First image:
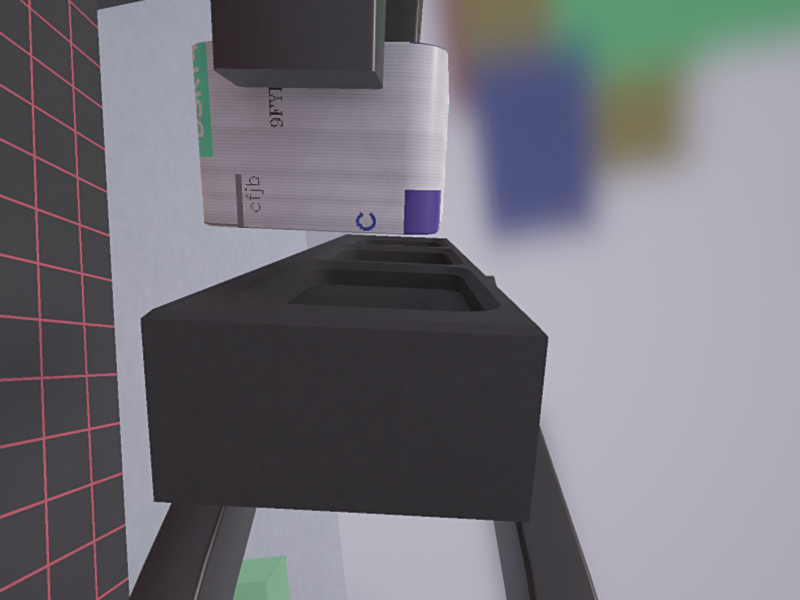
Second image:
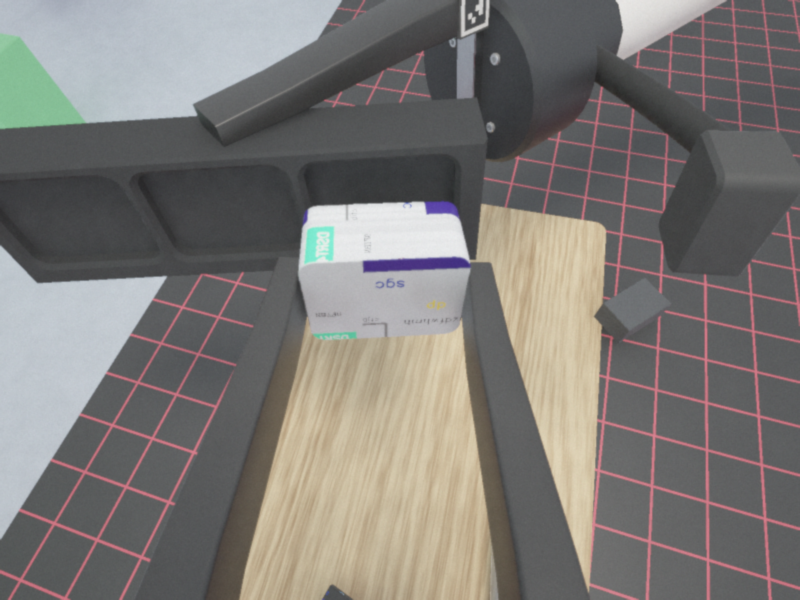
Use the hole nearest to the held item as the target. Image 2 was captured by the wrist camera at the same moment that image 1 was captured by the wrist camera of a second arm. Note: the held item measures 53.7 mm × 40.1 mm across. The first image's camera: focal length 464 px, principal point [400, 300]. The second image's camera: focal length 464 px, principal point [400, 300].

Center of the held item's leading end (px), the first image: [347, 218]
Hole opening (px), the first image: [379, 279]
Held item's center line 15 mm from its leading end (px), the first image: [347, 144]
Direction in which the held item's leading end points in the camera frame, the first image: [-0.03, 0.97, 0.25]
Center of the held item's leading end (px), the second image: [382, 246]
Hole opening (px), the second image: [382, 209]
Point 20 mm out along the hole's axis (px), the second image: [382, 245]
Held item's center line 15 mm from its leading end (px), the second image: [384, 275]
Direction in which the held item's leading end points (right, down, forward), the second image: [-0.07, -0.76, 0.65]
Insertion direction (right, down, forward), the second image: [-0.02, -0.76, 0.65]
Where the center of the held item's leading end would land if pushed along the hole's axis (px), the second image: [382, 224]
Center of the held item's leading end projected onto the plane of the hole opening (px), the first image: [346, 277]

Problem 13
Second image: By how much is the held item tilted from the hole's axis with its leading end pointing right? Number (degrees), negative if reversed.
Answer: -3

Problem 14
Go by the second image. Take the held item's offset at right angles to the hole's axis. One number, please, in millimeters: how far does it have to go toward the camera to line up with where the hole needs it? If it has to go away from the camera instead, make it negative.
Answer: +7.4 mm

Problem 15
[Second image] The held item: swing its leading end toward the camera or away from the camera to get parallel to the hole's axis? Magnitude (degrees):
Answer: 0°

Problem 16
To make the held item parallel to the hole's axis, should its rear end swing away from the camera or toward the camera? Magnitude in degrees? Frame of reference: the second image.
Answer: 0°

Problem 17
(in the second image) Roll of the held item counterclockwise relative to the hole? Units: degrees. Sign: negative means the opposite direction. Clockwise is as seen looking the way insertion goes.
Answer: -4

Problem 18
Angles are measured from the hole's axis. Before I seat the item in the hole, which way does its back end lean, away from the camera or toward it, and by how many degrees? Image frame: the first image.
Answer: Toward the camera, by 3 degrees.

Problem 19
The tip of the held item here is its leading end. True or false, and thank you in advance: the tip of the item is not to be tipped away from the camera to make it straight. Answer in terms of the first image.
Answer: True
